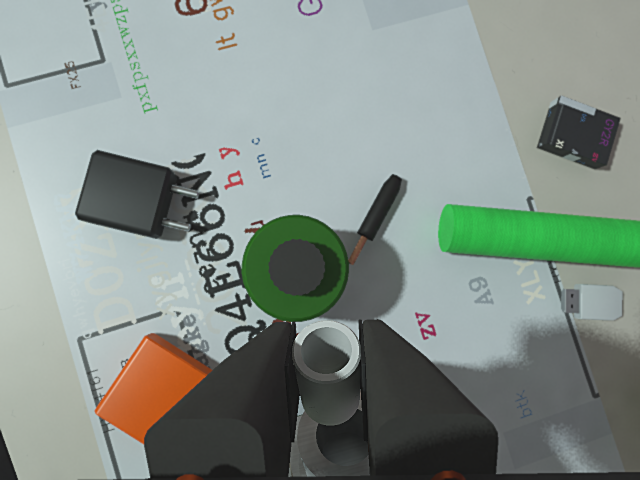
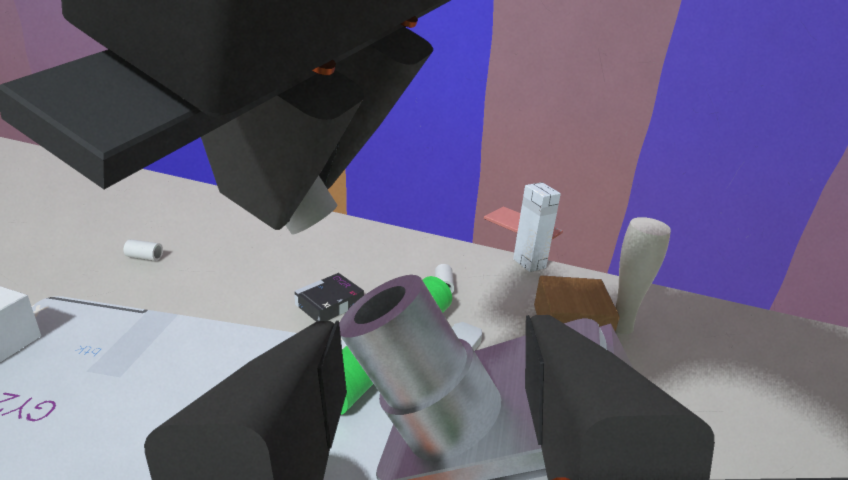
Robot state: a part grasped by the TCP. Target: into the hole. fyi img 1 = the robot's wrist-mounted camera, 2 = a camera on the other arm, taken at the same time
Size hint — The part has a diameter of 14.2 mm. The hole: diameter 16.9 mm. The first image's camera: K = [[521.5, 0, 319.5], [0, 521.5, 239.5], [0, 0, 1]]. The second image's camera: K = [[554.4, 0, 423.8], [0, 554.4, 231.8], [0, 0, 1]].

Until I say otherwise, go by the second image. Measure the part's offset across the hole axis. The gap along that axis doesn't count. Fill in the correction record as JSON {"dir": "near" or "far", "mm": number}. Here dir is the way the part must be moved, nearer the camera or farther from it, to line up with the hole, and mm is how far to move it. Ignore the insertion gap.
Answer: {"dir": "far", "mm": 2.1}
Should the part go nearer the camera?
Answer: No
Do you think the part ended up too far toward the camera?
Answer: Yes
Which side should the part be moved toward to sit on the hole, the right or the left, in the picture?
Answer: right
